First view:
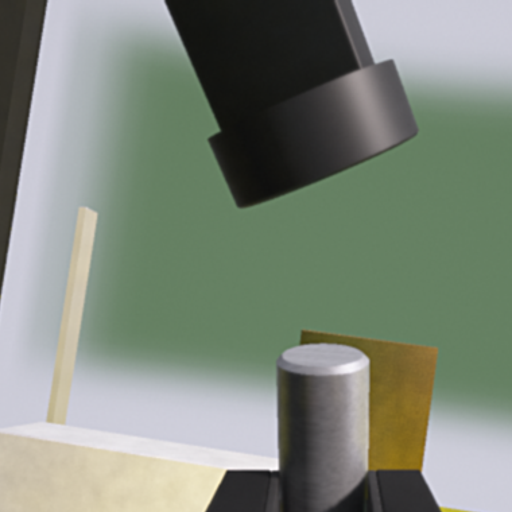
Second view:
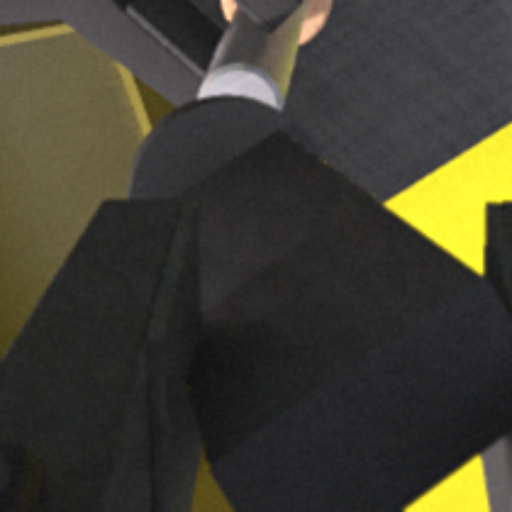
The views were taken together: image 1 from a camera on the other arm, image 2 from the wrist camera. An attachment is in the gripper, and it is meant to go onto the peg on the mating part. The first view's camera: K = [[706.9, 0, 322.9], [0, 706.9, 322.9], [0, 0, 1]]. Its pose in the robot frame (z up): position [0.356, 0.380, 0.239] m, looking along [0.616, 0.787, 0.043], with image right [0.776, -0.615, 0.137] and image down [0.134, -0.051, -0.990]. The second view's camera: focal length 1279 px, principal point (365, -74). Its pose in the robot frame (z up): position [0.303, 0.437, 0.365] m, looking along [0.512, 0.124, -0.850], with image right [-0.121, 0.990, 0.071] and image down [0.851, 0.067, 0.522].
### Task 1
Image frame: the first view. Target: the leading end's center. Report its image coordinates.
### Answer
(327, 170)
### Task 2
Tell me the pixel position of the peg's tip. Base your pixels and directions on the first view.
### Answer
(322, 354)
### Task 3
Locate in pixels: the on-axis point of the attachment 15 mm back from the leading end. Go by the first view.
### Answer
(273, 35)
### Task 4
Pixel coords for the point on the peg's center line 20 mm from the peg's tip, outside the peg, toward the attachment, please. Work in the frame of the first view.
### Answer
(321, 176)
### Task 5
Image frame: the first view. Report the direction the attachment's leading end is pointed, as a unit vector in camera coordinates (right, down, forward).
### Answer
[0.38, 0.89, 0.25]
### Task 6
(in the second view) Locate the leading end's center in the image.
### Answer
(224, 190)
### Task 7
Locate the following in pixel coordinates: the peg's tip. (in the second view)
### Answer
(239, 105)
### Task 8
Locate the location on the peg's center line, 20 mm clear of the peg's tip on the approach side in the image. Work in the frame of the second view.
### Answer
(216, 173)
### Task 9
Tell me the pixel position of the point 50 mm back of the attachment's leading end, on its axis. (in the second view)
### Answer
(295, 295)
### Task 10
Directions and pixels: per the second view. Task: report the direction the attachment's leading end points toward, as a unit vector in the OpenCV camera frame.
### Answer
[-0.21, 0.05, 0.98]
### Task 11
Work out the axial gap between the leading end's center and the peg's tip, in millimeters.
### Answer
21 mm
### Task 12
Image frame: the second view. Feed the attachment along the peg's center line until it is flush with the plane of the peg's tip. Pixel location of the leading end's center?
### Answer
(247, 118)
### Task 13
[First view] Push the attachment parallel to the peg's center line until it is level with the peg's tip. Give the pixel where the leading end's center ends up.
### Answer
(328, 350)
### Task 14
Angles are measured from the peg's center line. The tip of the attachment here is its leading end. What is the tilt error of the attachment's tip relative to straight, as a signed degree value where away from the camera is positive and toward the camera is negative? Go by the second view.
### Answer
+21°
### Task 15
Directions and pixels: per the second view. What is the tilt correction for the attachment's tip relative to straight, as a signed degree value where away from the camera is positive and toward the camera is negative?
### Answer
-21°
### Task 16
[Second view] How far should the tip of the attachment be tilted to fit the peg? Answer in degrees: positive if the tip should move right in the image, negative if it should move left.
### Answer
+8°
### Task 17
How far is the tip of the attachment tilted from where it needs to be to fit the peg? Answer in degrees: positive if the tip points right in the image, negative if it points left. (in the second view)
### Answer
-8°
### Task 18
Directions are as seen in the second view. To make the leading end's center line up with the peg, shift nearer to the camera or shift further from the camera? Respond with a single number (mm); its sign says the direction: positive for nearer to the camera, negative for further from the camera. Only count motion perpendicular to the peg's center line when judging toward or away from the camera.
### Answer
1
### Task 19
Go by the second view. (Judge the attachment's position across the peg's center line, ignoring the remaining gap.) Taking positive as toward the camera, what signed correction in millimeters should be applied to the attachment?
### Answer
+1 mm
